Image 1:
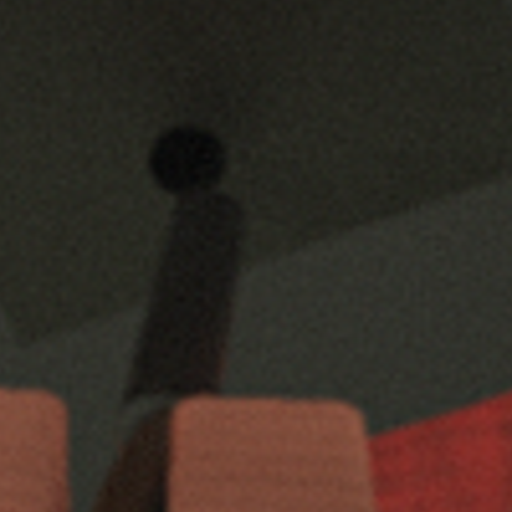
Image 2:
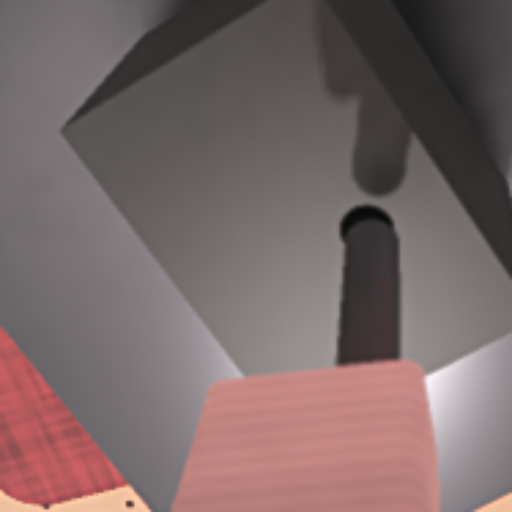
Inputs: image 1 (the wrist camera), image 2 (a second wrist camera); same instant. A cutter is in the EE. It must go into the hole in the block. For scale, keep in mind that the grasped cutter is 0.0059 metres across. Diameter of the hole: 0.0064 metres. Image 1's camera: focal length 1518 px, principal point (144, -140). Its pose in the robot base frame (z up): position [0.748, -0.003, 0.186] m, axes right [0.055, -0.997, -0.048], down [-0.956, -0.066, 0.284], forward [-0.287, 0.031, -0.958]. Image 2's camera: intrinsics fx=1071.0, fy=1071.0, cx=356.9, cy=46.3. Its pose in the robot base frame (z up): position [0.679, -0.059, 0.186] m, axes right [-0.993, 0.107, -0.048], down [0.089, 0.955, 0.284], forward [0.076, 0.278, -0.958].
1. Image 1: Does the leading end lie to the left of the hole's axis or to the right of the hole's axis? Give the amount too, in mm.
right, 1.9 mm
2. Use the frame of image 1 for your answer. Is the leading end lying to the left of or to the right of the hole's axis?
right
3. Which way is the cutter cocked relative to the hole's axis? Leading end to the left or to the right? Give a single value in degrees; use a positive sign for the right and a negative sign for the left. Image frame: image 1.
6
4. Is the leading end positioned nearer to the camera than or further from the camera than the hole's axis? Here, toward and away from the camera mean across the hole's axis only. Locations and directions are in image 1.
further
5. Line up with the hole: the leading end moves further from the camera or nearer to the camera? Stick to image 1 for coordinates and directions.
nearer
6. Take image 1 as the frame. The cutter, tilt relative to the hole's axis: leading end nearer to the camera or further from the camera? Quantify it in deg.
0 deg
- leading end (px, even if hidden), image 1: (209, 218)
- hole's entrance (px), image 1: (187, 162)
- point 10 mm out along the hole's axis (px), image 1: (184, 225)
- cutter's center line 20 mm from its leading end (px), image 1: (176, 374)
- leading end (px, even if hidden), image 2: (372, 241)
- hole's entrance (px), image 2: (366, 230)
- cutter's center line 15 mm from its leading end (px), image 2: (369, 327)
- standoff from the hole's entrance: 6.7 mm
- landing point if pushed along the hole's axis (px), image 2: (374, 214)
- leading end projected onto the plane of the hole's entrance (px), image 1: (210, 175)
